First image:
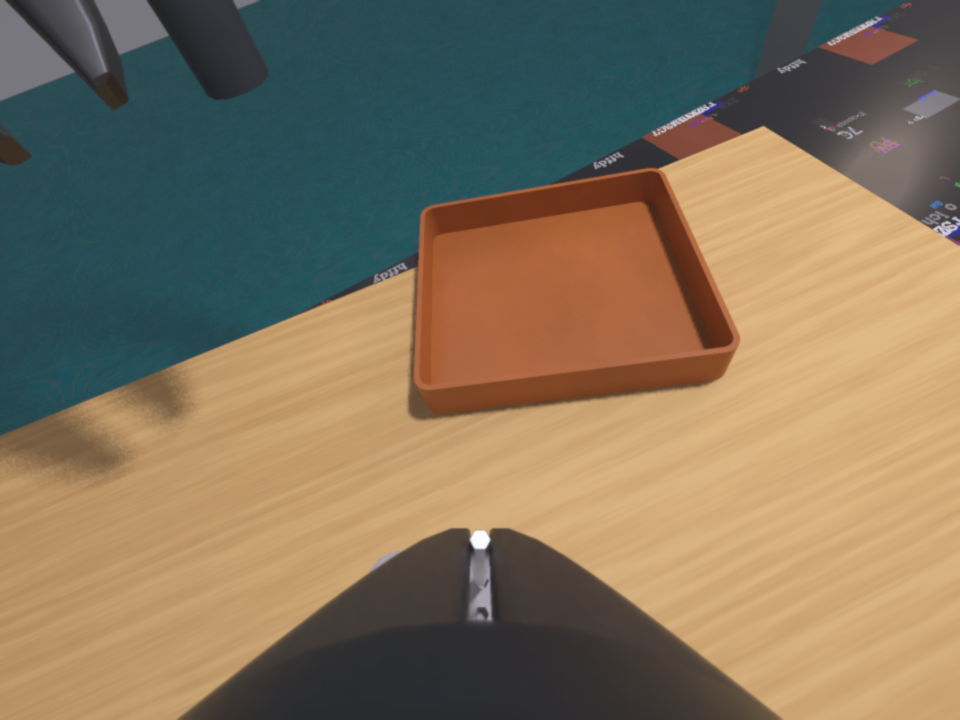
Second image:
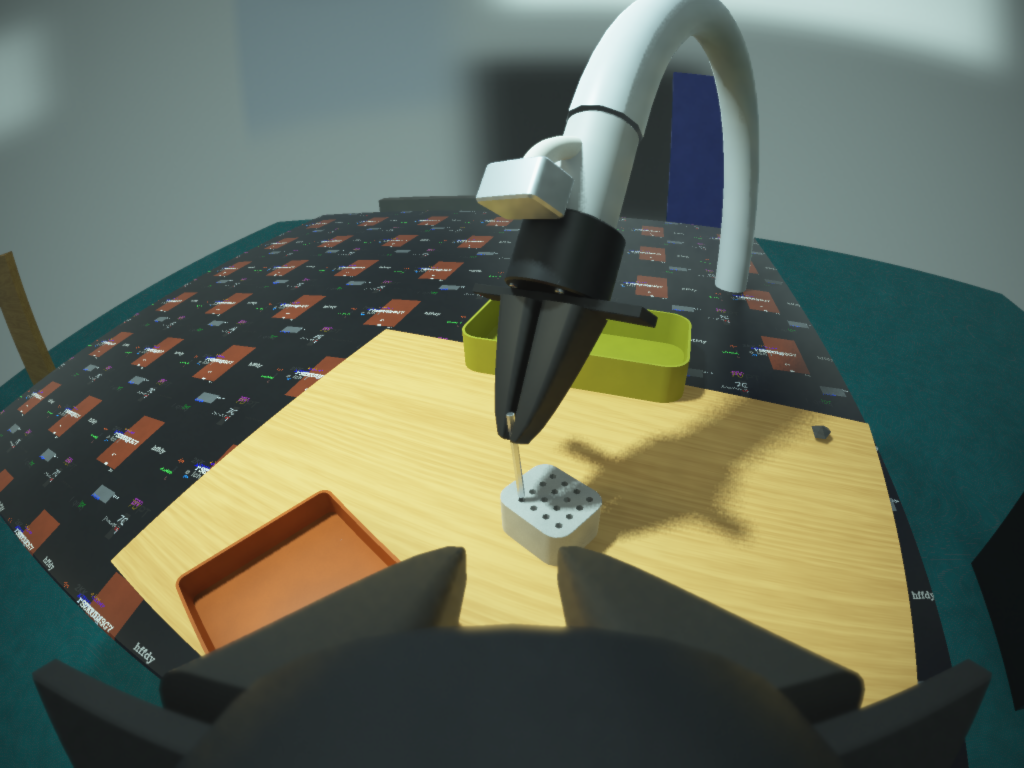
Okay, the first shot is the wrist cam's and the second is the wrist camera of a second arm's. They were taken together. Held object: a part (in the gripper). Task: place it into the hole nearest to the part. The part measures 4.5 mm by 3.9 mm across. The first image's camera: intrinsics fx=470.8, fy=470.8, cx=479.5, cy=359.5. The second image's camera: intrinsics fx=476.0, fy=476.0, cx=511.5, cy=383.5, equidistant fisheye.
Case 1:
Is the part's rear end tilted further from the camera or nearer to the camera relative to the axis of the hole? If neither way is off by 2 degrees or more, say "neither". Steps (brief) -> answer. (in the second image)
If it were straight, the part would be seen about 43° from end-on
It's seen about 52° from end-on
Its rear end leans 52 - 43 = 9° further from the camera, so its tip points nearer to the camera
Answer: Further
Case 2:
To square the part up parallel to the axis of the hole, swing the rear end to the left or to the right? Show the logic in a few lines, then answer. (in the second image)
Tip at (521, 496)
50 mm back along its center line: (511, 425)
If it were straight, that would be at (519, 432)
The difference has a component of 7.9 px to the left
At about 1.83 px/mm, that's 7.9 / 1.83 = 4.3 mm
Its rear end leans asin(4.3 / 50) = 5° that way, so its tip points to the right
Answer: Right
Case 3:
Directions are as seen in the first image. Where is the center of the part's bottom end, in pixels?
(480, 579)
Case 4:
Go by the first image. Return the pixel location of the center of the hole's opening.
(481, 581)
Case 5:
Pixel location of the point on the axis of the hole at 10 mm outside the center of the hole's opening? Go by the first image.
(476, 575)
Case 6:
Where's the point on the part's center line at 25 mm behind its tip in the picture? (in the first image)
(480, 565)
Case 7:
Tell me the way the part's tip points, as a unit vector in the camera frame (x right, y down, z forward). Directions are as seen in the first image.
[0.00, 0.54, 0.84]
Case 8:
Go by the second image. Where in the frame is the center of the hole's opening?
(521, 499)
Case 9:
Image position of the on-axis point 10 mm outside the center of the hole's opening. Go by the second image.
(521, 488)
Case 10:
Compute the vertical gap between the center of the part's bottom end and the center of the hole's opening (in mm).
3.3
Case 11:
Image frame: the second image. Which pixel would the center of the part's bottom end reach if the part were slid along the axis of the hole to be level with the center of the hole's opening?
(521, 499)
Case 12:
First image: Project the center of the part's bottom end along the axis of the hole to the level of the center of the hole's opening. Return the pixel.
(481, 581)
